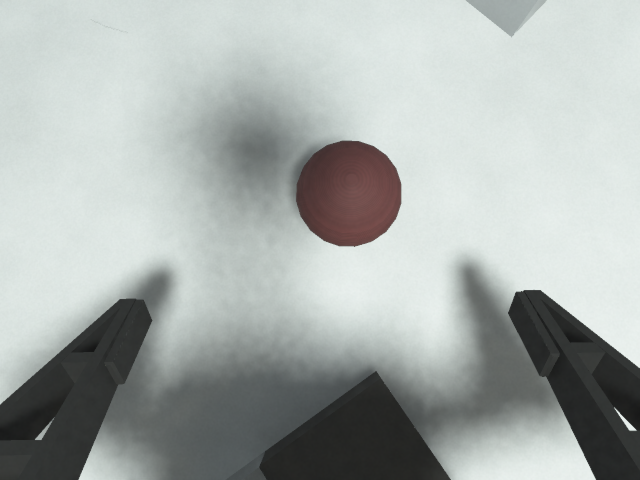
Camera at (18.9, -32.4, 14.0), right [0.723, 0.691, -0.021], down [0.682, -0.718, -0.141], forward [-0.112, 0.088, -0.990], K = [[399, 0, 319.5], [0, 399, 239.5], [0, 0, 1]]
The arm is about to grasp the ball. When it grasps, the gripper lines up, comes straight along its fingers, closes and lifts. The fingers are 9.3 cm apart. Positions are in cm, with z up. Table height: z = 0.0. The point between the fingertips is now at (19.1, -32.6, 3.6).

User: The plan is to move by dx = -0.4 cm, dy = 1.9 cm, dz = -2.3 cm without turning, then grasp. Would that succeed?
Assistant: No
